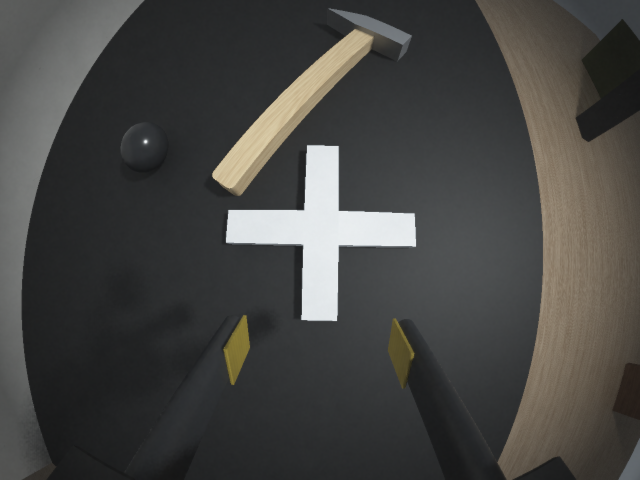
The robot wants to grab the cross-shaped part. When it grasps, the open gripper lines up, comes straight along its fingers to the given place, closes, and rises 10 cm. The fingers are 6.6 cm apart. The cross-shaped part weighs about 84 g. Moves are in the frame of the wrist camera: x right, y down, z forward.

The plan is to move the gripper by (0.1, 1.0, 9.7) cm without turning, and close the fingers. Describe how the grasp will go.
It's held firmly, and lifts cleanly.

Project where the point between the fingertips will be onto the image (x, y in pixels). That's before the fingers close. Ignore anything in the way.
(321, 304)

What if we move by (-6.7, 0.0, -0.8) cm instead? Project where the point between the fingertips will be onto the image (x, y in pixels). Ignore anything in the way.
(177, 331)

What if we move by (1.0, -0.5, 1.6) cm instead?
(338, 315)
